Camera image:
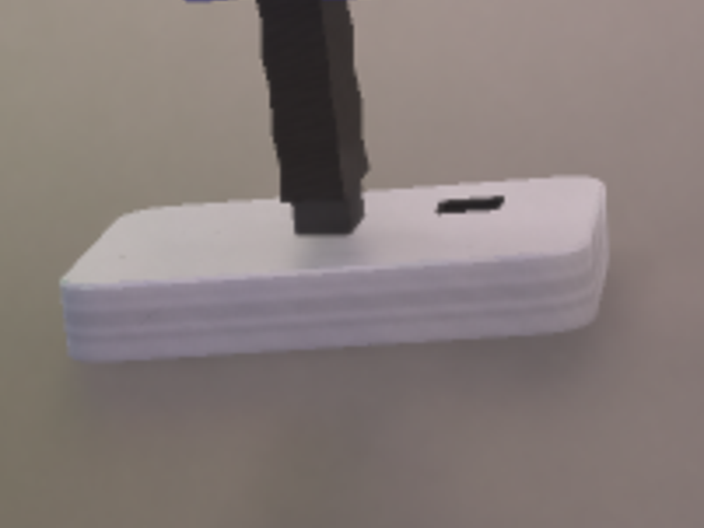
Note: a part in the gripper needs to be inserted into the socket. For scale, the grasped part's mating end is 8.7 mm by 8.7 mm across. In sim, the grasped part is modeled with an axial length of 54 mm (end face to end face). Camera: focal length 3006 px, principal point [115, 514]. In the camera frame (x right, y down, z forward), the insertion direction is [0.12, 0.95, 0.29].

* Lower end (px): [330, 226]
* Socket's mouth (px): [469, 205]
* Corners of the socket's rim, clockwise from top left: [442, 200], [503, 196], [497, 209], [435, 214]
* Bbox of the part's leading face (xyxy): [295, 216, 365, 237]
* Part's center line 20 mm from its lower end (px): [314, 94]
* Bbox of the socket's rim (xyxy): [435, 196, 503, 214]
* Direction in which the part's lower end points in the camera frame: [0.14, 0.91, 0.39]
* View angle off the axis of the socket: 78.2°
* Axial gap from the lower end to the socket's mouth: 2 mm
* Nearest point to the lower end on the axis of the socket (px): [468, 195]
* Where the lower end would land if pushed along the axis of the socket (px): [331, 236]
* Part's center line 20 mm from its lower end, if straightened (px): [317, 91]

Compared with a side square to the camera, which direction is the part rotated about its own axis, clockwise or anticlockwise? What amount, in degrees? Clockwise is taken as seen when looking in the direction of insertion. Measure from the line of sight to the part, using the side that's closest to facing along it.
Hard to tell from this view: probably between 26.0° clockwise and 1.0° anticlockwise. I'd look again from closer, or from another side.

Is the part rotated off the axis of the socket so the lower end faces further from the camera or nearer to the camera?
Further

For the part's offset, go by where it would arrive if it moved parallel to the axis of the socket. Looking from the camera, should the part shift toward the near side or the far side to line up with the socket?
Far side

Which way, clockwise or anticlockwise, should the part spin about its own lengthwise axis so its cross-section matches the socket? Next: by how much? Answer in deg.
Can't tell exactly from this view: probably between 9.0° clockwise and 19.0° anticlockwise. I'd look again from closer, or from another side.
